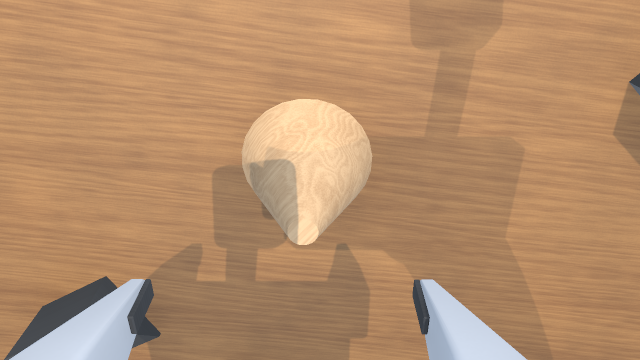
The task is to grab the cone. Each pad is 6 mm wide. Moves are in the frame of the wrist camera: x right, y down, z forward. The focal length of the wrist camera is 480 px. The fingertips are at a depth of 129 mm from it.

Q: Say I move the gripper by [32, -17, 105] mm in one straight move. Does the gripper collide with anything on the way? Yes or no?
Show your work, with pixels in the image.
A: Path of the gripper's tip: [282, 286] to [365, 203]
Height above the table: 128 mm to 27 mm
After 88 mm, a finger hits the cone at [274, 213].
Answer: Yes

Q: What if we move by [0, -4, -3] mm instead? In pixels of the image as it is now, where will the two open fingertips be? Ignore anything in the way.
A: [148, 276] and [415, 276]

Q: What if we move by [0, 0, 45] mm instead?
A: [195, 259] and [389, 259]

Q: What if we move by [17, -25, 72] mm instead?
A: [252, 189] and [419, 189]

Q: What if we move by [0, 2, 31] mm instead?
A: [184, 271] and [395, 272]

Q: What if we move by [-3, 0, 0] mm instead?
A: [140, 286] and [400, 287]

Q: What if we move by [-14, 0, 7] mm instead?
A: [112, 281] and [359, 281]
